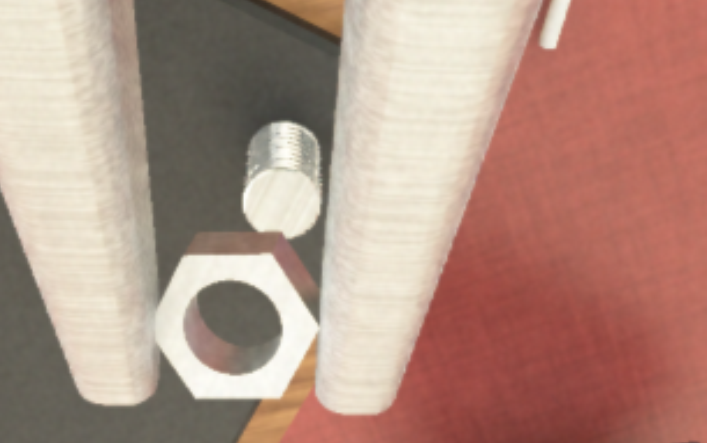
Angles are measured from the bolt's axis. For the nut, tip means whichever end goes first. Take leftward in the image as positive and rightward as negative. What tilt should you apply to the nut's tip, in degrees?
7°
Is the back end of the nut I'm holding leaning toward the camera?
Yes.
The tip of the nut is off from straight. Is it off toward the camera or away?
away
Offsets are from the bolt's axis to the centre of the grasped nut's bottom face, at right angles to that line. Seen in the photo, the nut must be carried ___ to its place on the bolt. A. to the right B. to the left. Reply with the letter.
A
